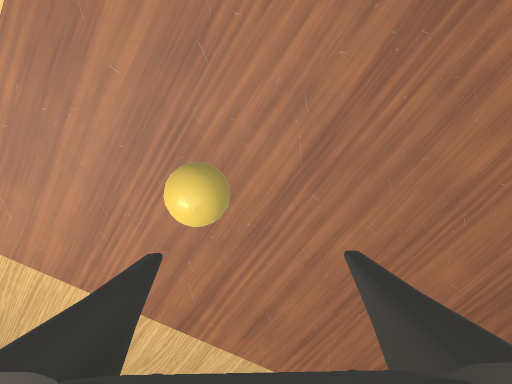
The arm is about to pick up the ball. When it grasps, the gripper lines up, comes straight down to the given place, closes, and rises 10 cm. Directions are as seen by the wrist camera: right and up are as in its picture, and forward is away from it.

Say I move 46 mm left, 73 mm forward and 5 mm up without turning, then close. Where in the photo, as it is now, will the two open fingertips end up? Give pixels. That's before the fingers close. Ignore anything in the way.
(131, 224) and (243, 223)

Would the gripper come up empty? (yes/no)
yes

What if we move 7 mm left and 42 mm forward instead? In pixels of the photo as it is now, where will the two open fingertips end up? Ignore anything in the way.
(175, 238) and (308, 237)

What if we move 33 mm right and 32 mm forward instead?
(244, 242) and (385, 240)

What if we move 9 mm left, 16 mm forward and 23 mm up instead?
(154, 200) and (314, 198)
